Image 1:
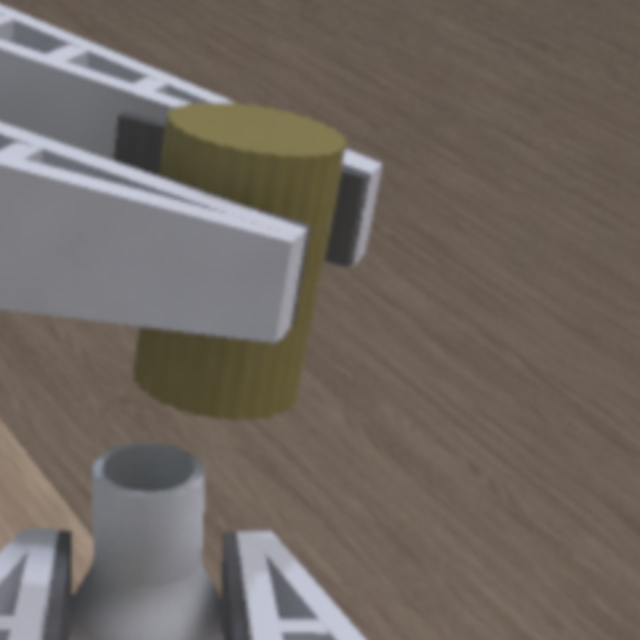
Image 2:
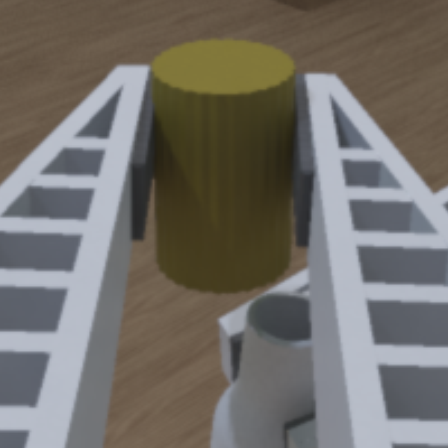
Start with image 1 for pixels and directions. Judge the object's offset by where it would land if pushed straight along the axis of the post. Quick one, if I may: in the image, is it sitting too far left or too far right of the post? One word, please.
right
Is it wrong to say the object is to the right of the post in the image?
No
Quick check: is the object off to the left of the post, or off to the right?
It's off to the right.
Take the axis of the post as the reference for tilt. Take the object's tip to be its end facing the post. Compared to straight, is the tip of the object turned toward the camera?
Yes
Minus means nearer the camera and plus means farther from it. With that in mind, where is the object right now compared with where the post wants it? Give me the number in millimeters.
+7.4 mm
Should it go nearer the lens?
Yes
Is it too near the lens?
No
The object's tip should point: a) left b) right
b
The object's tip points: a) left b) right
a
